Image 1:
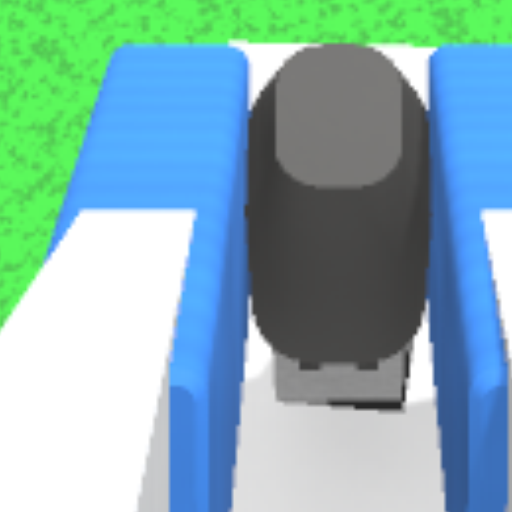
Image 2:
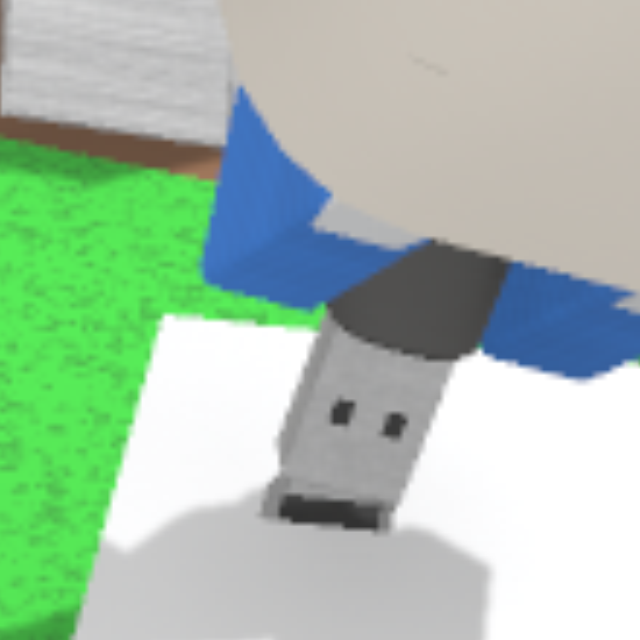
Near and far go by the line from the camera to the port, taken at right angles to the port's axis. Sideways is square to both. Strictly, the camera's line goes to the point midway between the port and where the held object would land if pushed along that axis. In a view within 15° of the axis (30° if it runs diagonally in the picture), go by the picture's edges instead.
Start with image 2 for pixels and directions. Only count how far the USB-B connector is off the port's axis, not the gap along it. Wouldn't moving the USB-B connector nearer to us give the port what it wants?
No

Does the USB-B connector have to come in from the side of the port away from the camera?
No

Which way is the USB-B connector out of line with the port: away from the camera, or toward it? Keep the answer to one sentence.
It is out of line toward the camera.

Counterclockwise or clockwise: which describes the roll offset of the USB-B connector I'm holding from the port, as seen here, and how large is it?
Counterclockwise, 11°.

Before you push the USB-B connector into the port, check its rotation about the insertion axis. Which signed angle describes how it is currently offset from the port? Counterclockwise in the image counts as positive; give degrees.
+11°

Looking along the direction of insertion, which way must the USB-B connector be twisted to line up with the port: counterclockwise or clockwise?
clockwise

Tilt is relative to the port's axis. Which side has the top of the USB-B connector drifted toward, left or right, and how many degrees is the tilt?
Right, 14°

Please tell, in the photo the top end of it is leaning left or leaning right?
right

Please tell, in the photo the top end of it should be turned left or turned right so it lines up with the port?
left
